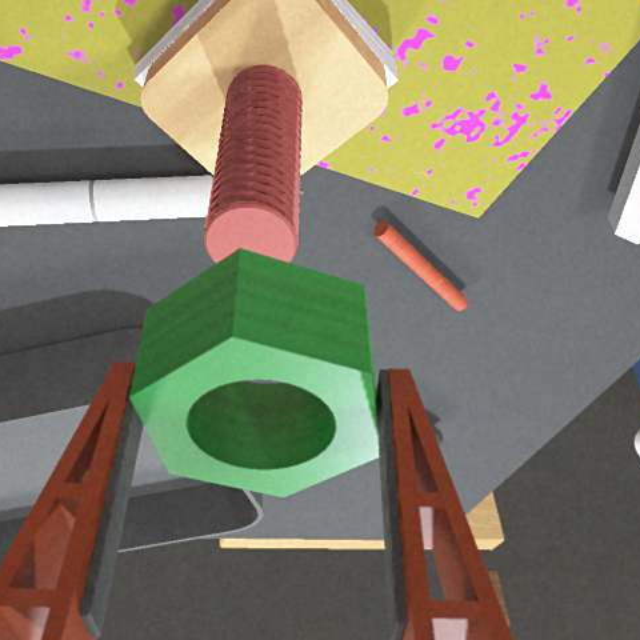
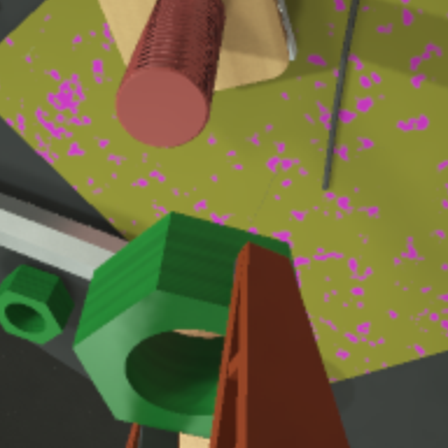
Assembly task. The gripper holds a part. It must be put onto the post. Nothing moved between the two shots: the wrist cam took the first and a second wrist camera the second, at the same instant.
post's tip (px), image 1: x=250, y=243
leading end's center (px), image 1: x=265, y=339
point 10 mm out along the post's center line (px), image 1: x=247, y=276
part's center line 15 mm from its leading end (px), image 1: x=262, y=416
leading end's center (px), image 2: x=203, y=295
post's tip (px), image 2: x=161, y=109
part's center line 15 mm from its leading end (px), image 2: x=194, y=365
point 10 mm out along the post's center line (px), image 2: x=154, y=134
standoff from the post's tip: 41.9 mm
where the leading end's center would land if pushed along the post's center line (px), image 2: x=219, y=159
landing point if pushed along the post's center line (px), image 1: x=276, y=179
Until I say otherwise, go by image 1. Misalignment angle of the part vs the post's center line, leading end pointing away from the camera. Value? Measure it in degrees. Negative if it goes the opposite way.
0
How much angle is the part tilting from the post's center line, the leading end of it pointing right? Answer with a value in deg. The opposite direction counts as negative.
-1
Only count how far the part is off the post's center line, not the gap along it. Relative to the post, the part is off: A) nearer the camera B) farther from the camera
A
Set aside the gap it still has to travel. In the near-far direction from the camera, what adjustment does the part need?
Move it farther from the camera.
